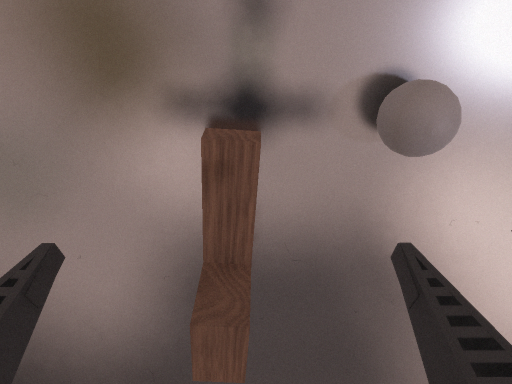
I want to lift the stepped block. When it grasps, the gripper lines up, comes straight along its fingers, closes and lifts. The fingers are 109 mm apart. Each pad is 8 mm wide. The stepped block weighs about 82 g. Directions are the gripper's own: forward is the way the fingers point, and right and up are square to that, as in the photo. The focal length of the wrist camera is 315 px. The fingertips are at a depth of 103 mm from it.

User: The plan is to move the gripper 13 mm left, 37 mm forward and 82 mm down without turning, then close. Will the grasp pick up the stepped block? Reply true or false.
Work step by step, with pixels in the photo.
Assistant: Open fingertips: (126, 279) and (310, 279)
Their height above the table: 31 mm
Way in: clear.
The fingers overlap it by 34 mm from their tips.
Width at the pads: 31 mm
Once gripped, the pads press on it head-on.
Weight: about 82 g
Center of mass: (226, 277)
The pads can hold that.
Answer: true
